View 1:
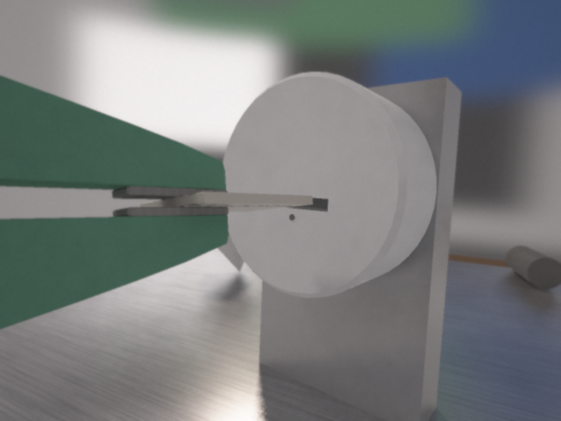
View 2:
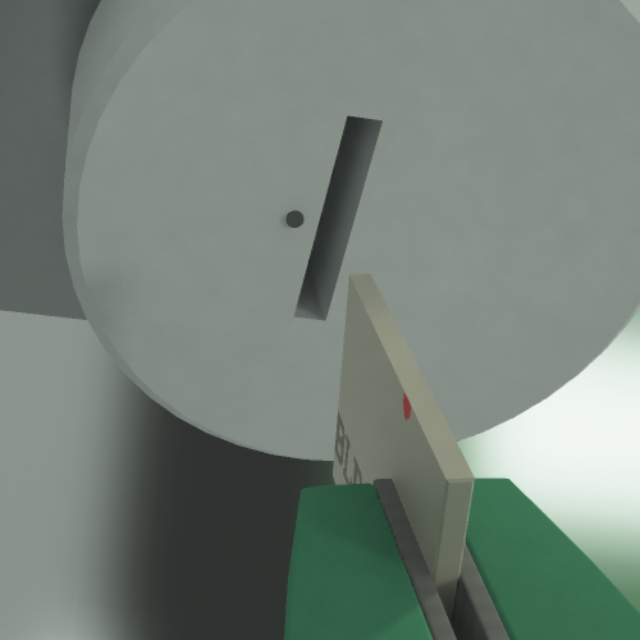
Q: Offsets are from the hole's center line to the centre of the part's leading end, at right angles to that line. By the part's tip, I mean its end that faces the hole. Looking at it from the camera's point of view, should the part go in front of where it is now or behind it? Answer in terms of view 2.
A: front
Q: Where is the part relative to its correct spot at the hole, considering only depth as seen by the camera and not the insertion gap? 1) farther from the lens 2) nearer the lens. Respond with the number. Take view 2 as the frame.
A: 1
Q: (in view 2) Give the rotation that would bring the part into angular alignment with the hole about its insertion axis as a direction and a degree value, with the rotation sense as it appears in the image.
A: clockwise 9 deg
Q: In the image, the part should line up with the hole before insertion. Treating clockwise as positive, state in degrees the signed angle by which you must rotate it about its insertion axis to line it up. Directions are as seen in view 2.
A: +9°
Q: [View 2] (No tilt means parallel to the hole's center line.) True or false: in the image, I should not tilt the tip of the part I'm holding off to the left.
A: True
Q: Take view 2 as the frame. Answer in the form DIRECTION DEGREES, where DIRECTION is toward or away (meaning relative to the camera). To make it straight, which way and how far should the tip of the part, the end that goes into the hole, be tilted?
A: toward 3
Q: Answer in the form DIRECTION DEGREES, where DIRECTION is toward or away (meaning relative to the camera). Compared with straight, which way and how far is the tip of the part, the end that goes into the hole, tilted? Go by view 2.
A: away 3
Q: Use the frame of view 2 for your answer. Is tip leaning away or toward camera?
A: away
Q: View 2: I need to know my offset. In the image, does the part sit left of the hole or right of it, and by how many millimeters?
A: Left of it, 3.6 mm
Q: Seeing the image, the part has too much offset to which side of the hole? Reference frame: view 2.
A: The left
